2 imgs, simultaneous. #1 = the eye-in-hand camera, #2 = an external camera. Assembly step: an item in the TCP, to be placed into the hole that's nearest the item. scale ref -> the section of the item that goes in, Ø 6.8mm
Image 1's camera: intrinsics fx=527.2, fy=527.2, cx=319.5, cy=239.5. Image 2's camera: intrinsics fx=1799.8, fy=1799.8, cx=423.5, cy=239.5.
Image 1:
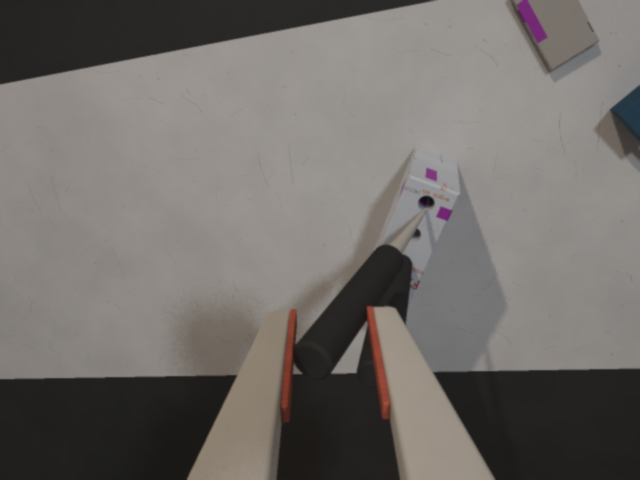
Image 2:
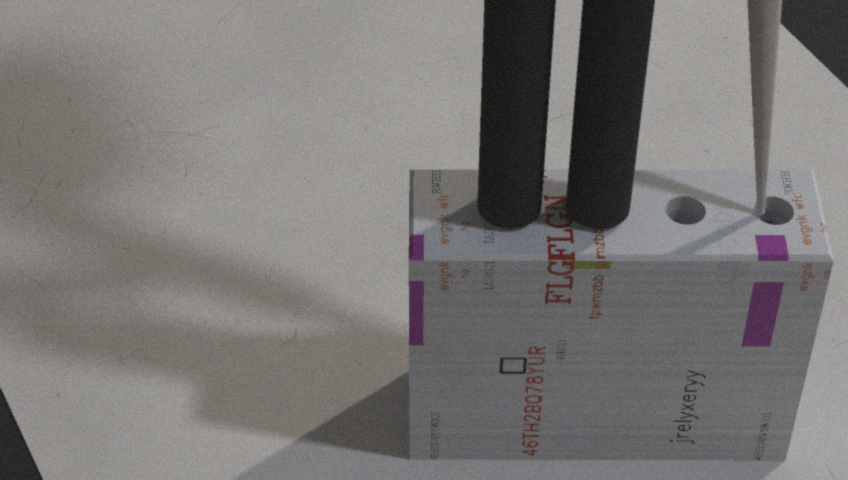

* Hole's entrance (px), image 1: (426, 203)
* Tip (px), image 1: (425, 209)
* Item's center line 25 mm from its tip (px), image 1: (410, 229)
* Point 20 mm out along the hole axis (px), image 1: (425, 218)
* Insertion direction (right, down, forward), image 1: [0.21, -0.38, 0.90]
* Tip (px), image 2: (760, 212)
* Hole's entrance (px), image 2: (773, 210)
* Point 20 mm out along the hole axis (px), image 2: (790, 129)
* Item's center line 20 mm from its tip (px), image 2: (762, 117)
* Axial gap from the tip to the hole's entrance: 0.3 mm
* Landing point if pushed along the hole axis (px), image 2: (760, 213)
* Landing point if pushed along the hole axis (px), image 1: (425, 209)

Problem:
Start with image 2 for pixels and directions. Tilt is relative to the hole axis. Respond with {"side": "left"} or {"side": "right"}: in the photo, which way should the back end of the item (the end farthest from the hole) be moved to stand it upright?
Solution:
{"side": "right"}

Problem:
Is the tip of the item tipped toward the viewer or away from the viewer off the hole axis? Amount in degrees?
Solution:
10° toward

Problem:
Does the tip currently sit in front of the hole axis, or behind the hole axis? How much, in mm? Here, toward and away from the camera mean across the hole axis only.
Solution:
1.5 mm in front

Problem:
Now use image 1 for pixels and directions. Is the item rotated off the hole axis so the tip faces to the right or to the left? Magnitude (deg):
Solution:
13° right

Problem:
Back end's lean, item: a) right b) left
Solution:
b
